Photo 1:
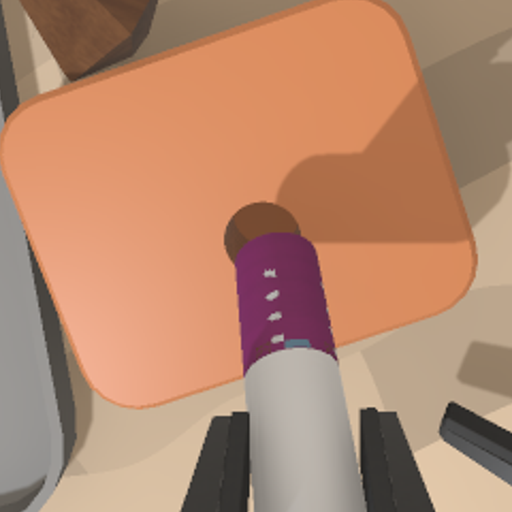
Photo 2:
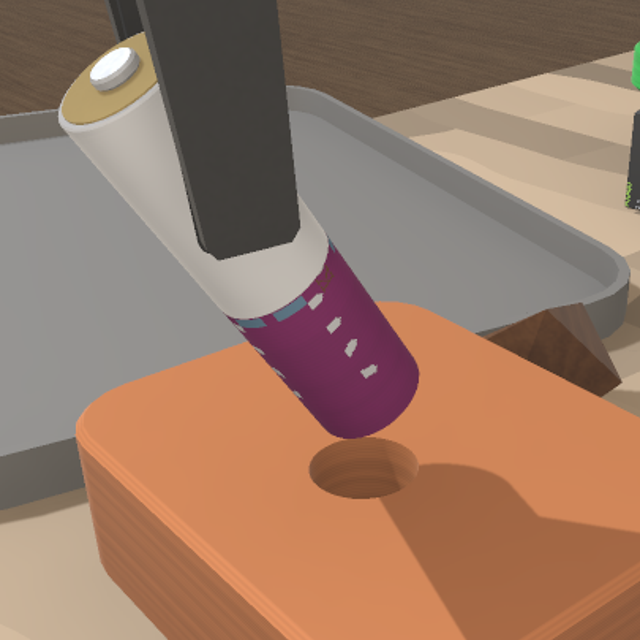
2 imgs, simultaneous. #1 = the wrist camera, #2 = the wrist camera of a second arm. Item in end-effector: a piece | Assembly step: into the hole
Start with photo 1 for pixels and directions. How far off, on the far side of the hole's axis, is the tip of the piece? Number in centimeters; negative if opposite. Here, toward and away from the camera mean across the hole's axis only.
0.0
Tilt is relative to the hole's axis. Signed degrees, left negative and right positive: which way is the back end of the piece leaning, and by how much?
+10°
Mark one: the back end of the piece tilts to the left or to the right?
right
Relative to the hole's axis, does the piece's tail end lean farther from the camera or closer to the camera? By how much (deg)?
Farther, 30°
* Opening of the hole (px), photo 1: [262, 239]
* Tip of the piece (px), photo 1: [276, 259]
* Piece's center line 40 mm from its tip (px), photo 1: [307, 488]
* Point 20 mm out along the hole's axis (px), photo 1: [257, 273]
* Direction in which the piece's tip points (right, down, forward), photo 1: [-0.13, -0.61, 0.78]
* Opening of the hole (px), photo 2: [364, 466]
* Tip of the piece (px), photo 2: [369, 393]
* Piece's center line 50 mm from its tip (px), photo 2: [119, 74]
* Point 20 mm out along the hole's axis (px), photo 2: [359, 333]
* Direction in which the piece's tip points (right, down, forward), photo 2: [0.41, 0.58, 0.70]
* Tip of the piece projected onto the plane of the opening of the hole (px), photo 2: [371, 477]
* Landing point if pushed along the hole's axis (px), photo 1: [277, 239]
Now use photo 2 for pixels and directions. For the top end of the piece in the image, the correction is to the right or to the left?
right
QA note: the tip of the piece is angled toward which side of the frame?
Right
